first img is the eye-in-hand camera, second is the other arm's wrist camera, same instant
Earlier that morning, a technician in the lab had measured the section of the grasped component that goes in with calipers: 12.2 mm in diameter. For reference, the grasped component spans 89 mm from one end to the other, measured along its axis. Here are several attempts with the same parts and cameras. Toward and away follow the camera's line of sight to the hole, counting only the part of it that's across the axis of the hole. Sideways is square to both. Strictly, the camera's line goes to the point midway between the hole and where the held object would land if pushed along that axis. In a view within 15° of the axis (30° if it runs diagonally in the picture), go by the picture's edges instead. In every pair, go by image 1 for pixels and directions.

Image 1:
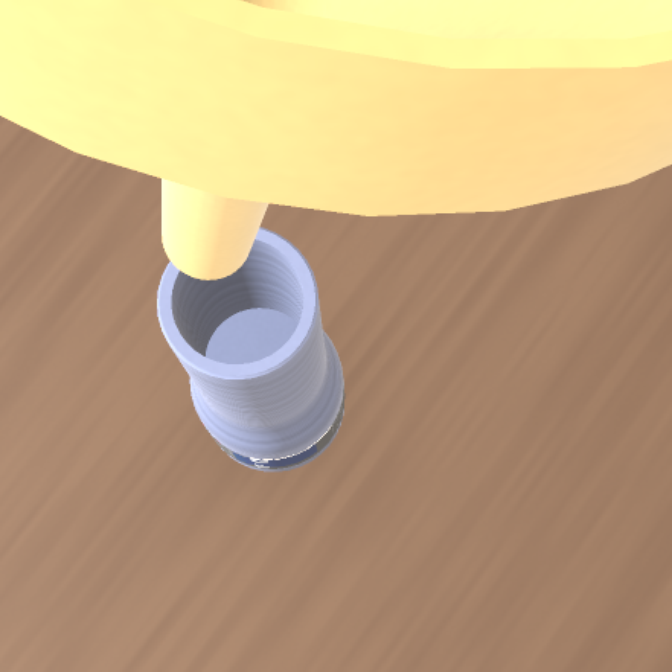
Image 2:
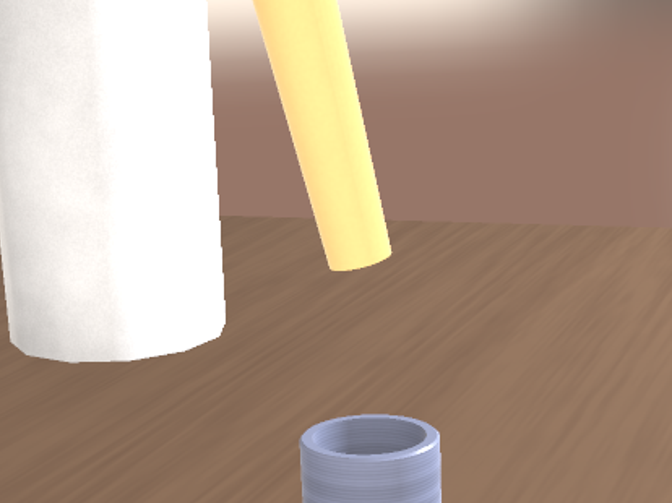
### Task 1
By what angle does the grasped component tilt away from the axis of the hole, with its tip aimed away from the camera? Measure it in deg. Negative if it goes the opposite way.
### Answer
5
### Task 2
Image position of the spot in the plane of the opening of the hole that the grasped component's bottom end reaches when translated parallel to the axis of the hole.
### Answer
(236, 313)
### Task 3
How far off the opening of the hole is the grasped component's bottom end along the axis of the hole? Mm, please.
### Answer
27.8 mm

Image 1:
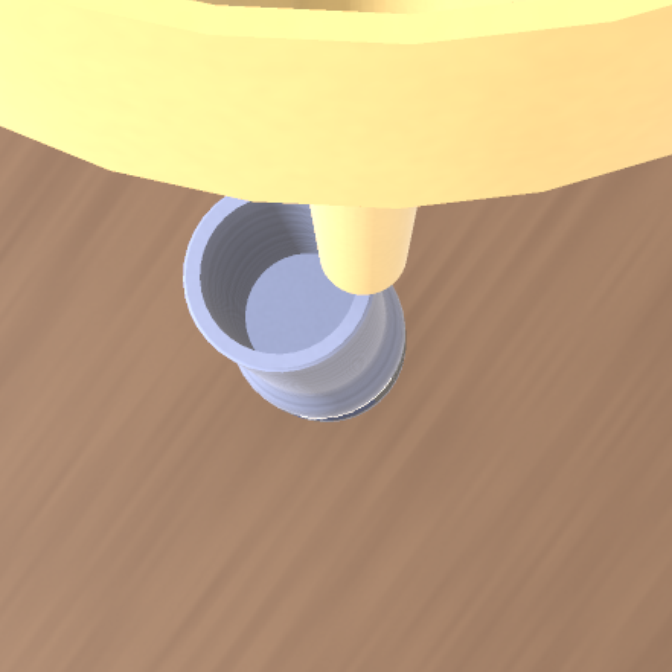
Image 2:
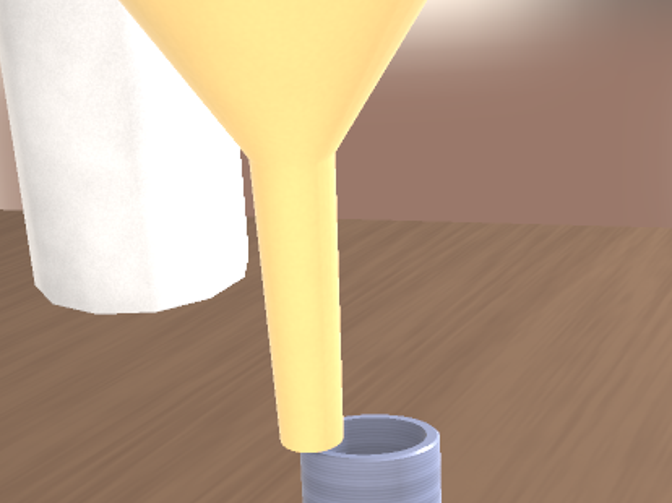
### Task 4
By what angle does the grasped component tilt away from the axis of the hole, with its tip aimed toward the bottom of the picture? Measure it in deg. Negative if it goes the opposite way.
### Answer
9
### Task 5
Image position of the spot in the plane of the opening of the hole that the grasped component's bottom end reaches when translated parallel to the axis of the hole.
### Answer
(364, 255)
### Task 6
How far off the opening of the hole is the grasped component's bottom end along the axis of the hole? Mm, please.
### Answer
1.5 mm

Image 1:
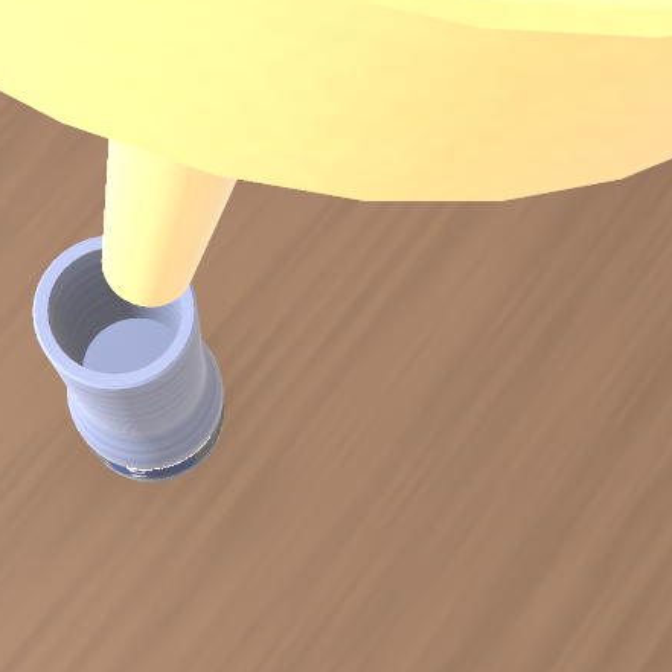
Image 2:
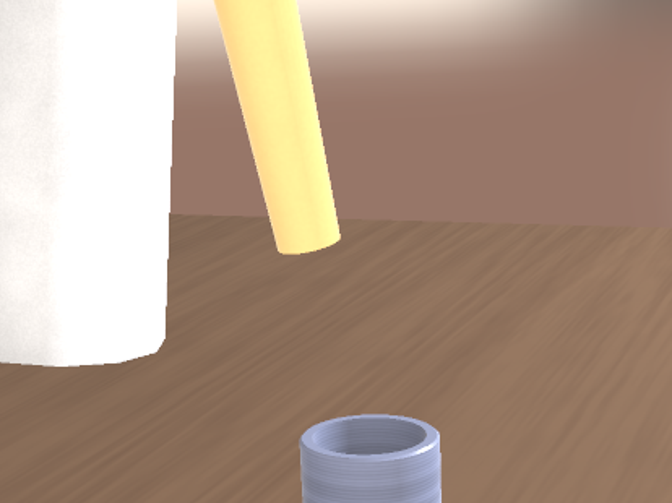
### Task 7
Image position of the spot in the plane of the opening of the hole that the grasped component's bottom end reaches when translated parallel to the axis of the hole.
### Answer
(167, 343)
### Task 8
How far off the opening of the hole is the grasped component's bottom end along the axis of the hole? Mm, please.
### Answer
30.5 mm

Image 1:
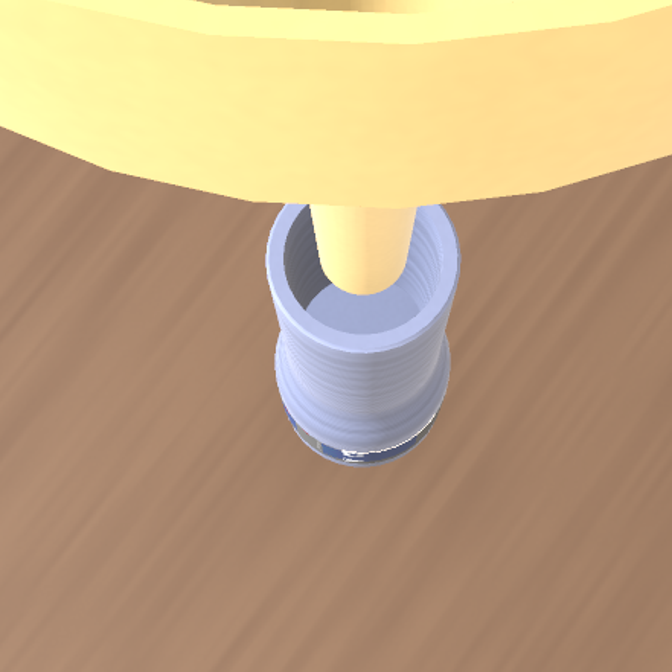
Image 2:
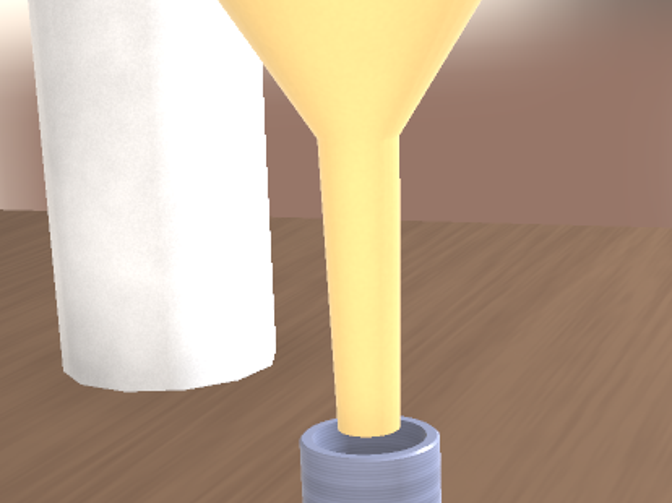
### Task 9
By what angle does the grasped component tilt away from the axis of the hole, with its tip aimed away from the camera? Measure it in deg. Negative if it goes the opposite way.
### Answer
0
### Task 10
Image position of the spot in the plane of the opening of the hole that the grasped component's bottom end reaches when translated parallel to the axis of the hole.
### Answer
(363, 257)
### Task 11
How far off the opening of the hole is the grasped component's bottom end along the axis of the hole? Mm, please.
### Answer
1.4 mm
